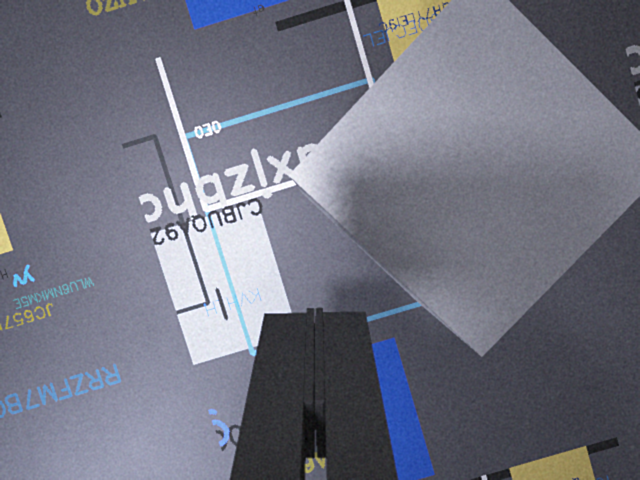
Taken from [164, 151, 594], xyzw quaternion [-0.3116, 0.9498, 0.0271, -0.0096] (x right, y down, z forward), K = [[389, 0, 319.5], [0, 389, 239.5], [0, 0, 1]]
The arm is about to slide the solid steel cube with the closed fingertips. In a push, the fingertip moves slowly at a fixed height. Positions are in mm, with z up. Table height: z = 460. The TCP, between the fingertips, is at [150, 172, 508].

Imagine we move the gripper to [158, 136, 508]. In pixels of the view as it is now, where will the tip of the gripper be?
[383, 179]

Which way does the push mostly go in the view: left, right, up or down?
up

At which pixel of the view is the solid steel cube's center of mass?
[438, 181]

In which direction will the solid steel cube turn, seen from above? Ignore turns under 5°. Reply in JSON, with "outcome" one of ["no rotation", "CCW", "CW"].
{"outcome": "CW"}

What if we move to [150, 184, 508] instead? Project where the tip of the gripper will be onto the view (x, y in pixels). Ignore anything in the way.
[285, 372]

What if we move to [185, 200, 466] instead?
[182, 298]

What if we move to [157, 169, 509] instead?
[299, 302]

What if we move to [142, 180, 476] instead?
[322, 336]

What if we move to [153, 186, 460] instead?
[286, 317]
